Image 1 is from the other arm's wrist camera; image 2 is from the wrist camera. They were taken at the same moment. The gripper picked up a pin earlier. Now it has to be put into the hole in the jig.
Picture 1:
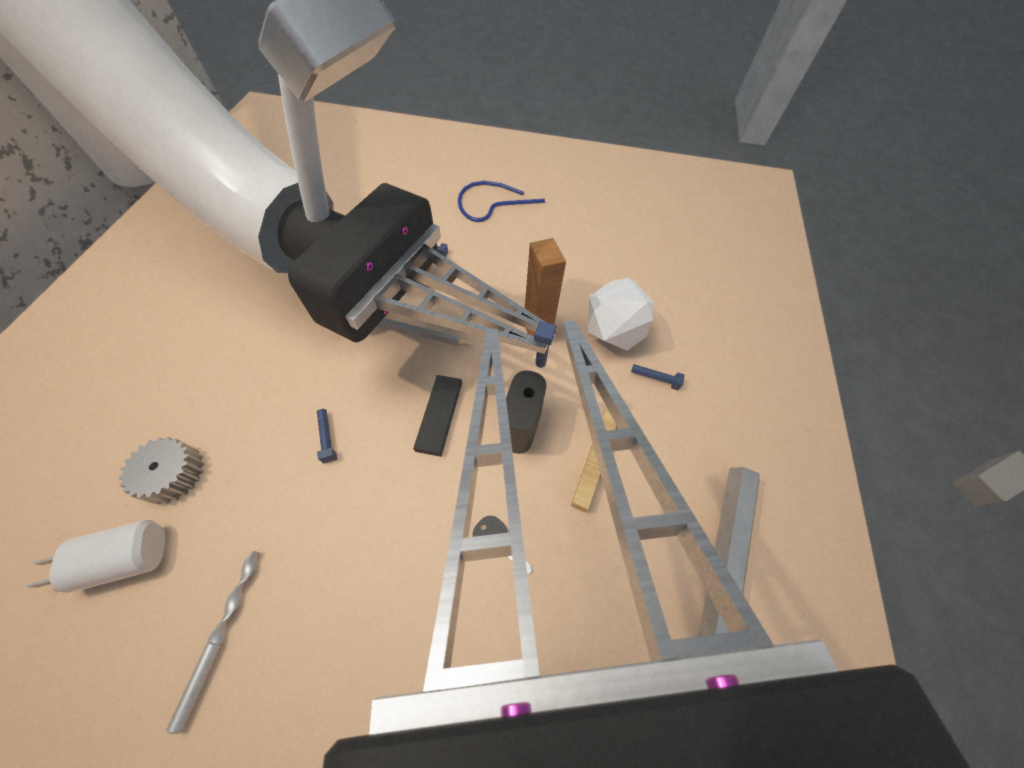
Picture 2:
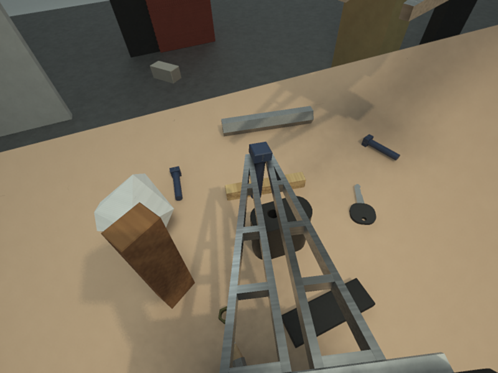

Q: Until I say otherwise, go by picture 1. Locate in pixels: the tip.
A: (540, 362)

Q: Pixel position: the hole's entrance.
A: (528, 392)

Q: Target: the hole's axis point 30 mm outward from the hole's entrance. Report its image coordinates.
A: (531, 369)

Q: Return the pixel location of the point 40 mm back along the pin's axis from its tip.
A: (545, 330)

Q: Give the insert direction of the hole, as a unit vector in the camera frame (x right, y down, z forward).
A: [-0.02, 0.49, 0.87]

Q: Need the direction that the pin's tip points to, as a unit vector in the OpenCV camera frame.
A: [0.00, 0.42, 0.91]

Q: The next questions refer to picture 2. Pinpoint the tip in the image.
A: (255, 195)

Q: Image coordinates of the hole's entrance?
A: (273, 213)

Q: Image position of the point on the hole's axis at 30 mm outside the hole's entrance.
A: (274, 186)

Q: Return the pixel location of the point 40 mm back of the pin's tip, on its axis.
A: (260, 148)

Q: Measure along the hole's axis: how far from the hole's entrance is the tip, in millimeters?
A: 21 mm

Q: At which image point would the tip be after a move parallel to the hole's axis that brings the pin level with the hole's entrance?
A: (256, 213)

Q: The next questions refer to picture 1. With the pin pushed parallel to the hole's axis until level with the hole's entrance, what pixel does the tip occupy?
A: (538, 379)

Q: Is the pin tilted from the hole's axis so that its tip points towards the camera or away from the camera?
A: away

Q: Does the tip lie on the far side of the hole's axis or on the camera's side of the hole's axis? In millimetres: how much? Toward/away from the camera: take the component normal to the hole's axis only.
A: far side, 11 mm

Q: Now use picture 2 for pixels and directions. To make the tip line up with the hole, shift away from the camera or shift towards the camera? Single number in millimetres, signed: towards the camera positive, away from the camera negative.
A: -1

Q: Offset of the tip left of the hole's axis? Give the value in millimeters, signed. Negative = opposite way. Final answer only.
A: +12
